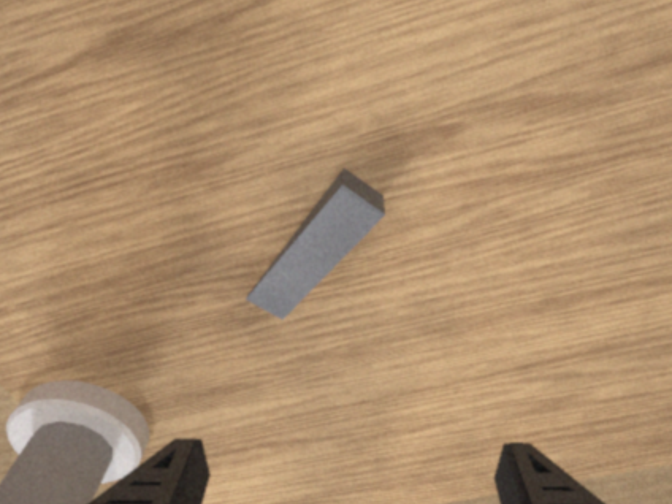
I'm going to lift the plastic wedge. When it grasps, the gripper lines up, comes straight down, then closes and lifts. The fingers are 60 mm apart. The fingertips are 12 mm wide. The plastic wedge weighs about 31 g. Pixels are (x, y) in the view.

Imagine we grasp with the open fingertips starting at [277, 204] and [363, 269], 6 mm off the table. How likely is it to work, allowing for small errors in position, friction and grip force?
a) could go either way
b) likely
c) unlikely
b
